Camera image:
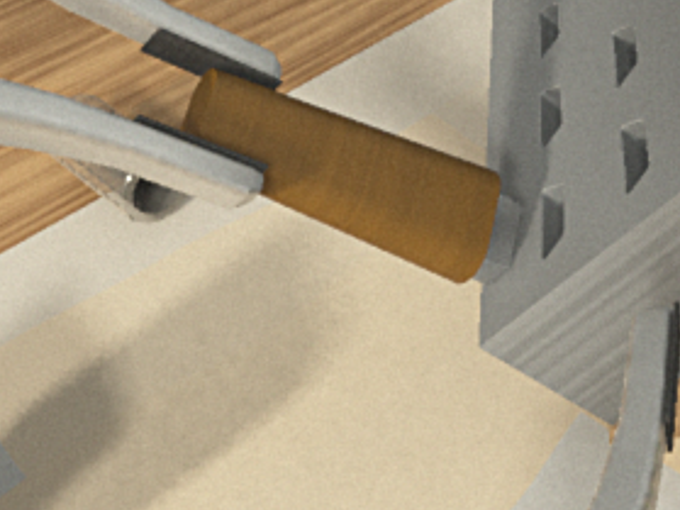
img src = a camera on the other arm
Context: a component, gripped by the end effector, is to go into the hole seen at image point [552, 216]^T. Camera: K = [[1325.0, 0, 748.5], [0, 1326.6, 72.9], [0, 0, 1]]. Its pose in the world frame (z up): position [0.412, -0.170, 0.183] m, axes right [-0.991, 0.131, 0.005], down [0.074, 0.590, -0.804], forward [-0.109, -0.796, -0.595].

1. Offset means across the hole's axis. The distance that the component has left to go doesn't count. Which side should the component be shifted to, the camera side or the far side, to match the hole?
The camera side, 6 mm.
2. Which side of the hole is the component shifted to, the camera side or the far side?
The far side, 6 mm.
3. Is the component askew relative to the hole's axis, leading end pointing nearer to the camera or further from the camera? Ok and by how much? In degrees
further, 4°
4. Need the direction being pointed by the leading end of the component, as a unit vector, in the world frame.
[-0.72, -0.15, -0.67]
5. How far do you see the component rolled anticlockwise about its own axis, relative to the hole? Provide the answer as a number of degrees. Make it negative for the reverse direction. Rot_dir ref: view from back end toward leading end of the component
-27
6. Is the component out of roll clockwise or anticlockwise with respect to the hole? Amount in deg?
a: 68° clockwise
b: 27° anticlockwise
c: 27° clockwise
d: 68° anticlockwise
c
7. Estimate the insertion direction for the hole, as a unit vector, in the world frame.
[-0.66, 0.00, -0.75]
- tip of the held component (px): (507, 239)
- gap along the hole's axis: 2 mm
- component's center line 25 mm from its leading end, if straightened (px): (386, 159)
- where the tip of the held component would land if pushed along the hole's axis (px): (514, 243)
